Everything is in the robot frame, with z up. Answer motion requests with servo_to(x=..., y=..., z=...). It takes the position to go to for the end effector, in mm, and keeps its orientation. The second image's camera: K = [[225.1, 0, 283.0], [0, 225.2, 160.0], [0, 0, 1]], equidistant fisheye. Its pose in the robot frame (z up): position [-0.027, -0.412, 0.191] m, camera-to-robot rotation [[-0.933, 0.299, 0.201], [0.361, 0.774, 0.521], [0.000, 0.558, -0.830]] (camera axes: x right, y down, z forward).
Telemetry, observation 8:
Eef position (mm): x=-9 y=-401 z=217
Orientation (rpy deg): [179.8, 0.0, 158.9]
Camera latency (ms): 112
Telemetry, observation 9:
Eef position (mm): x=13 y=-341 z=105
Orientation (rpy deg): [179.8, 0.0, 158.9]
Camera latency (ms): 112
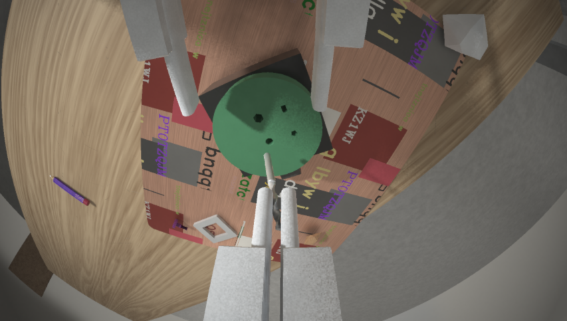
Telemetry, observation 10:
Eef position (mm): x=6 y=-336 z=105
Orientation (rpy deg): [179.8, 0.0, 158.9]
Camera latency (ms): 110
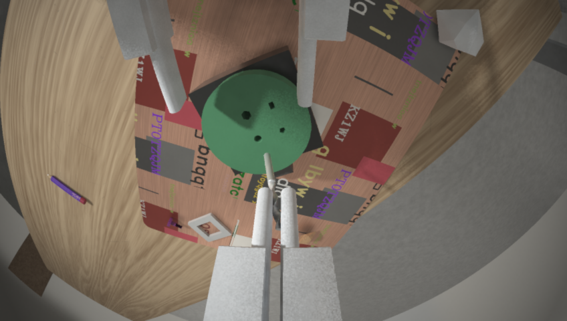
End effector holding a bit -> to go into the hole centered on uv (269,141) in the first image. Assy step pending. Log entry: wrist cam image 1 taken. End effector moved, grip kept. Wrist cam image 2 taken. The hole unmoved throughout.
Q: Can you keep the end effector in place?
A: servo_to(x=6, y=-336, z=105)

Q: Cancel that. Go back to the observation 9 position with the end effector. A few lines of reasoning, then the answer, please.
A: Now at x=6 y=-336 z=105
Move by x=7 y=-5 z=0
x: 6 + 7 = 13
y: -336 - 5 = -341
z: 105 + 0 = 105
=> servo_to(x=13, y=-341, z=105)

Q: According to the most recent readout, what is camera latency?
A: 110 ms
